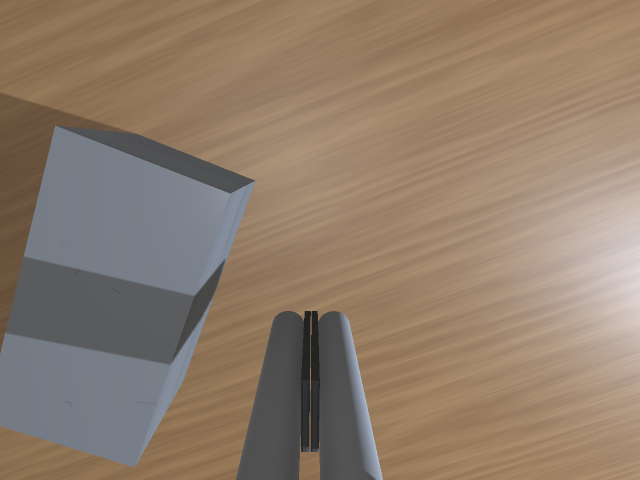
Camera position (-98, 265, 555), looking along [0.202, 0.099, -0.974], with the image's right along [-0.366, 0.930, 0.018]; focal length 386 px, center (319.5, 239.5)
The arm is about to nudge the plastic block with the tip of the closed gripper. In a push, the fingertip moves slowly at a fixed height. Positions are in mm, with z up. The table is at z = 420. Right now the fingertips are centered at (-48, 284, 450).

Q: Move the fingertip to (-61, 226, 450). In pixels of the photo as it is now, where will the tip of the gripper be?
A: (134, 226)

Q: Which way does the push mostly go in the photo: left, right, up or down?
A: left

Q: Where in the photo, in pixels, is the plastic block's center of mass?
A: (135, 286)

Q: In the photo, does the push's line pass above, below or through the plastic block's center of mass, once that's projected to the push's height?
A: Above it

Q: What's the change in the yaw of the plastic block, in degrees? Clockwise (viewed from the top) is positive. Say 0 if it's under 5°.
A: -39
